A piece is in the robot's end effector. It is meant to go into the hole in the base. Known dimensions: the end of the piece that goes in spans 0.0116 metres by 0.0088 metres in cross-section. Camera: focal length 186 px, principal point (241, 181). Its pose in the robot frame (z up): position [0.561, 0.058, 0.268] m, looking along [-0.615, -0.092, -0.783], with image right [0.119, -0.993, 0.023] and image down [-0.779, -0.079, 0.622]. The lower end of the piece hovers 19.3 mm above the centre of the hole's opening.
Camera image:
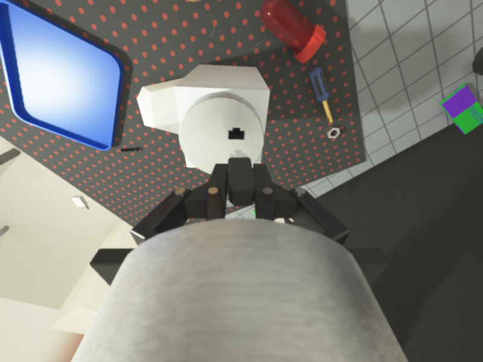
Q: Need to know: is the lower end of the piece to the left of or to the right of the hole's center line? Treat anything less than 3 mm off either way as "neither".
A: neither

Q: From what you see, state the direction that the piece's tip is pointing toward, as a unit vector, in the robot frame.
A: [-0.12, 0.02, -0.99]

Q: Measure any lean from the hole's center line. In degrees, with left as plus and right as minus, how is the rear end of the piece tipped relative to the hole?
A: -2°

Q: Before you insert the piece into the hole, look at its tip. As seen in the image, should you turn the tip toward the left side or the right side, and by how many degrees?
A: The right side, 2 degrees

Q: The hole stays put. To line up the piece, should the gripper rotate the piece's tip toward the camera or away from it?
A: Rotate the tip 7° toward the camera.

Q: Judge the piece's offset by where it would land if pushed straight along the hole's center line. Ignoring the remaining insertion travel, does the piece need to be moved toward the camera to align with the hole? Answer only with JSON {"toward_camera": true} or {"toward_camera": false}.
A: {"toward_camera": true}

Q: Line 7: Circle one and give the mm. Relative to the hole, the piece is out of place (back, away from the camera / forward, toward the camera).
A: Back, away from the camera, 8 mm

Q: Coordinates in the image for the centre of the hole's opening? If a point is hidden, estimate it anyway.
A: (236, 135)

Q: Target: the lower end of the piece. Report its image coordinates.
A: (238, 157)

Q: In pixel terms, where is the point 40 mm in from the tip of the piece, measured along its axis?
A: (241, 189)

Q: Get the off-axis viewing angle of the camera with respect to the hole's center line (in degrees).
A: 25°

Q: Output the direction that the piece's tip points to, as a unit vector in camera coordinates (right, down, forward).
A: [-0.06, -0.52, 0.85]

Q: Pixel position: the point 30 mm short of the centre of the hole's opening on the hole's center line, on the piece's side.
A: (236, 155)

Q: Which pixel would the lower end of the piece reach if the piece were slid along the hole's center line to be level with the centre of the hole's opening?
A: (237, 144)

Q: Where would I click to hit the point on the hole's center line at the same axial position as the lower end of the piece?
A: (236, 147)
